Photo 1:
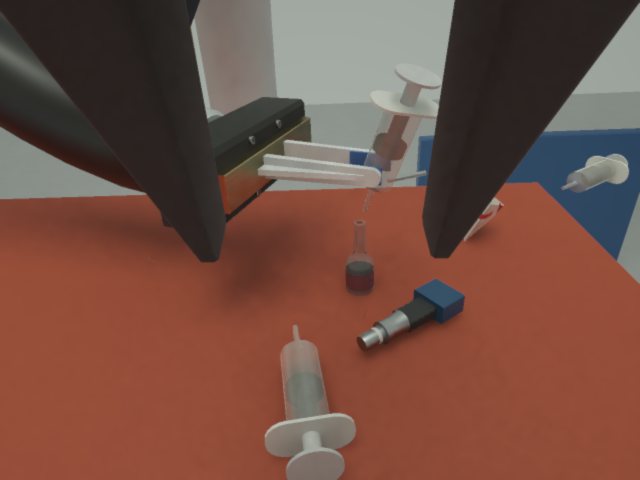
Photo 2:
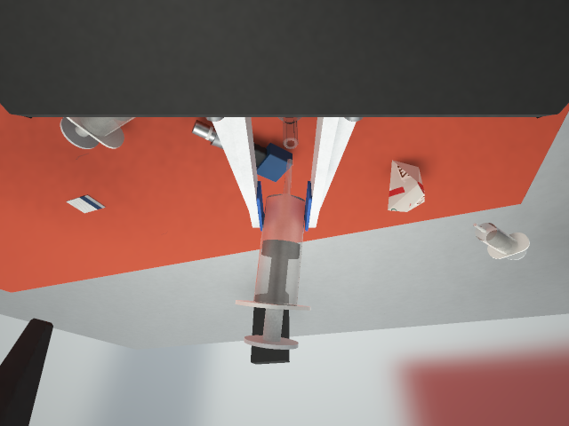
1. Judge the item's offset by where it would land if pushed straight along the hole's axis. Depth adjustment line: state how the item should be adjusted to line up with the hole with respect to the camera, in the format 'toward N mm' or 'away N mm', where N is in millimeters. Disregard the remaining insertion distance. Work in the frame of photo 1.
away 1.1 mm

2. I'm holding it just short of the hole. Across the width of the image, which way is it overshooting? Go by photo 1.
To the right.

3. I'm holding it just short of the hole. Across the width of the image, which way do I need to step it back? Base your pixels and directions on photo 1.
To the left.

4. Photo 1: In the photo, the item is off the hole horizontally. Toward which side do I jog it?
The left side

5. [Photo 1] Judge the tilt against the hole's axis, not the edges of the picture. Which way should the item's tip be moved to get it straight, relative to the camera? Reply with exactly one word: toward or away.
toward

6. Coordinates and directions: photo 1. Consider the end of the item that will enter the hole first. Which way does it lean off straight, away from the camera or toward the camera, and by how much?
Away from the camera, 12°

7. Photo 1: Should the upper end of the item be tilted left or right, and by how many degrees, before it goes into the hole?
Left, 17 degrees

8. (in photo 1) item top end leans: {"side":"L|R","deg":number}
{"side":"R","deg":17}
